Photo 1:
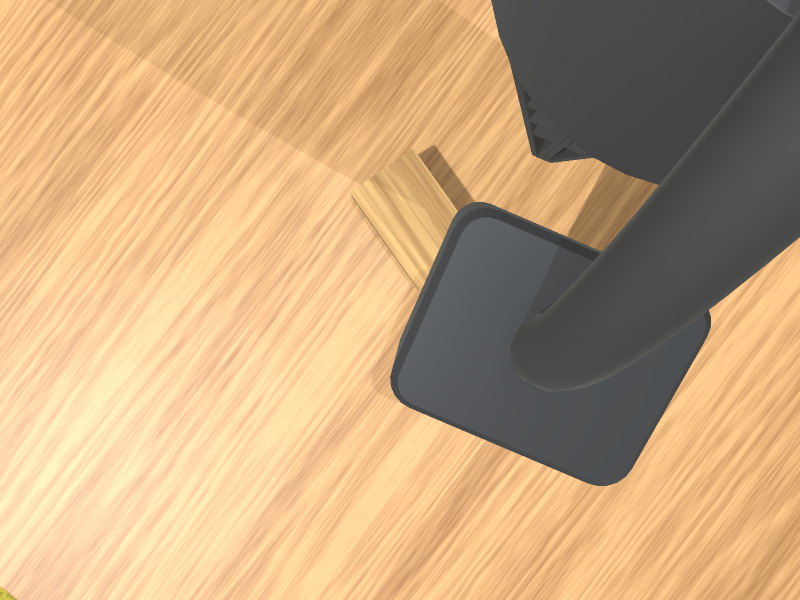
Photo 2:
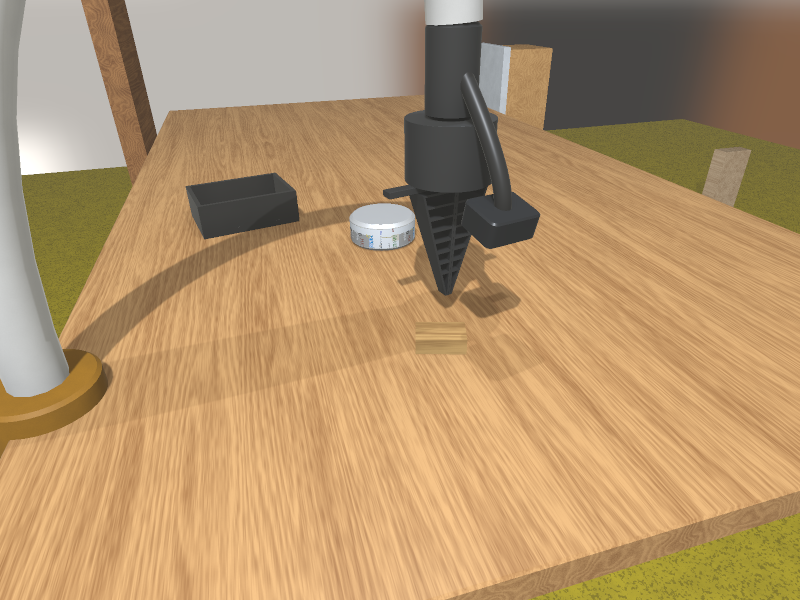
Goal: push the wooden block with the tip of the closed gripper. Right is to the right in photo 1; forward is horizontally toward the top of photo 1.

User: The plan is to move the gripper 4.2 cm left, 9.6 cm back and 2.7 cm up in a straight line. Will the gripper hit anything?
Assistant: No
